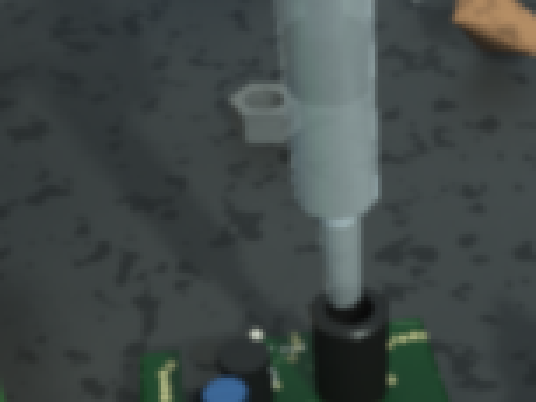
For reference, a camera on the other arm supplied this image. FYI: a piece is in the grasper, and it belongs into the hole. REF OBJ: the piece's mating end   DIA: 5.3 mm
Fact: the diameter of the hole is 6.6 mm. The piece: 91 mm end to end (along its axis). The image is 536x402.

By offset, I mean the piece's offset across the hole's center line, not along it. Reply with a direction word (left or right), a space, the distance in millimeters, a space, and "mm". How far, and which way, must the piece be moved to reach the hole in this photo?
right 0.8 mm
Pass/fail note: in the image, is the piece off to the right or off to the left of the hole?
Off to the left
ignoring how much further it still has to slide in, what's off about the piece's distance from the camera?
it's too far
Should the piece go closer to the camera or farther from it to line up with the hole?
Closer
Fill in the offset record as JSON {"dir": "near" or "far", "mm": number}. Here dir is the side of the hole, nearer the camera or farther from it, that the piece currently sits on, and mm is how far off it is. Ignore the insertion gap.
{"dir": "far", "mm": 2.2}
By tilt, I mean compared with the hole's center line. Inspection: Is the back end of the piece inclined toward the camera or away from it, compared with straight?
The back end is inclined 2° toward the camera.
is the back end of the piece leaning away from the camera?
no
